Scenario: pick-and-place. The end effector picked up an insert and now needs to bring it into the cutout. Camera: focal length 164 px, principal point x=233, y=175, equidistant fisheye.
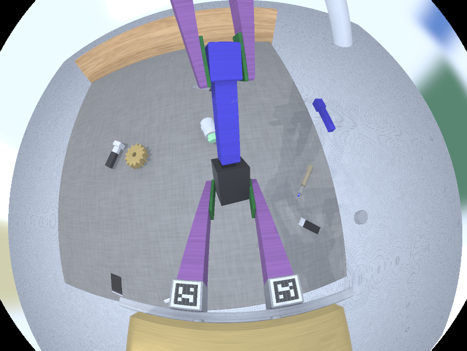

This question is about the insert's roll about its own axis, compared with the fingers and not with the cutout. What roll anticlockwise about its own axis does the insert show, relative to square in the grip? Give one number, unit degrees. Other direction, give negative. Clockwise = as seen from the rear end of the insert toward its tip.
0
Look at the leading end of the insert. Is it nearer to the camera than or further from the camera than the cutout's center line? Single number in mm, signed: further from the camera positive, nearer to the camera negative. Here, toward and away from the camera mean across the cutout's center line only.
0
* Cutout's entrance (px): x=229, y=162
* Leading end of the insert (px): x=228, y=160
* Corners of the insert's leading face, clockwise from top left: x=219, y=158, x=234, y=155, x=239, y=162, x=223, y=165
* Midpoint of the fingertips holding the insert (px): x=226, y=83
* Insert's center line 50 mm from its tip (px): x=224, y=95
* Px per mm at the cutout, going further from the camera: 0.6
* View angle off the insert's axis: 64°
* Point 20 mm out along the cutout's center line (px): x=227, y=138
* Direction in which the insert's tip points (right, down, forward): [0.05, 0.85, 0.53]
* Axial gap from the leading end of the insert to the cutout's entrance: 2 mm
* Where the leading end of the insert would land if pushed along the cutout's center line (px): x=229, y=162
